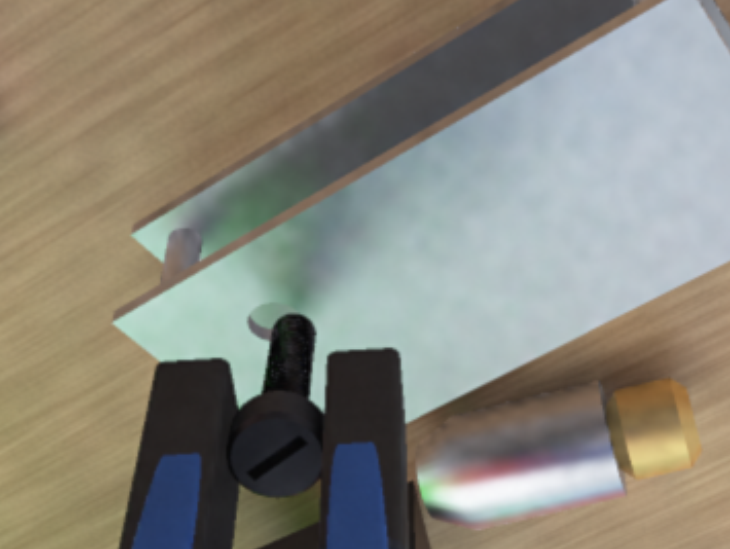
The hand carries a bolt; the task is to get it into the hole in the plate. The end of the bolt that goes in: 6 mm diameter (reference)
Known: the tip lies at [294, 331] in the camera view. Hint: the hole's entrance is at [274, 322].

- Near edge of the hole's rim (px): [276, 302]
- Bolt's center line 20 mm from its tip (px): [284, 405]
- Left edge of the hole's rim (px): [247, 320]
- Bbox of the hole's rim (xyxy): [247, 302, 302, 341]
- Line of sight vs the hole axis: 44°
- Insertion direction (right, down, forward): [-0.09, -0.66, 0.75]
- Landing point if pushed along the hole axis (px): [295, 313]
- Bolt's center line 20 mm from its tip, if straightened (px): [287, 445]

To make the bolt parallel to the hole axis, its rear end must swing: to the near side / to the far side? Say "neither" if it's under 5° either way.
Far side

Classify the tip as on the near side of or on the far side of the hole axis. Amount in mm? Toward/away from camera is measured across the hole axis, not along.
1.9 mm to the near side

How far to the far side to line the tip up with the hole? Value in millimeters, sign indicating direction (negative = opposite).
1.9

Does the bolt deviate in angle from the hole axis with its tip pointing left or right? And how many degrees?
2° right

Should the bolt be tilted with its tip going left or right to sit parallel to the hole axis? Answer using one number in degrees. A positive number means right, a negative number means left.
-2
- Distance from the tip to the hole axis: 3.3 mm
